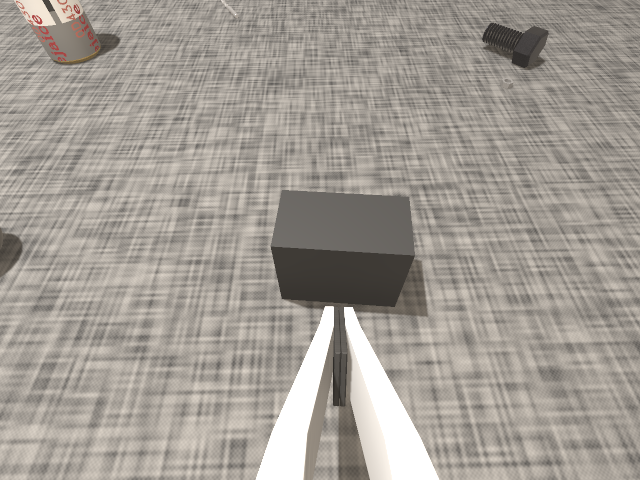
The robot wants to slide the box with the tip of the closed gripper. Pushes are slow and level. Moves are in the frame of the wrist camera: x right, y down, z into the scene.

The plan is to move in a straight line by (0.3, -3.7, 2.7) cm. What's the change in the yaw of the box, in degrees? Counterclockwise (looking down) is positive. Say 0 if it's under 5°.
0

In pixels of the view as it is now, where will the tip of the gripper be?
(341, 249)

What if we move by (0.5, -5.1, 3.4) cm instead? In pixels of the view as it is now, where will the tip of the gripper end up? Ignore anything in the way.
(343, 224)

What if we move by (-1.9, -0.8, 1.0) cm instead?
(298, 308)

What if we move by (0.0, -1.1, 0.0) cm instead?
(337, 305)

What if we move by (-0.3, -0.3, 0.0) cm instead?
(331, 322)
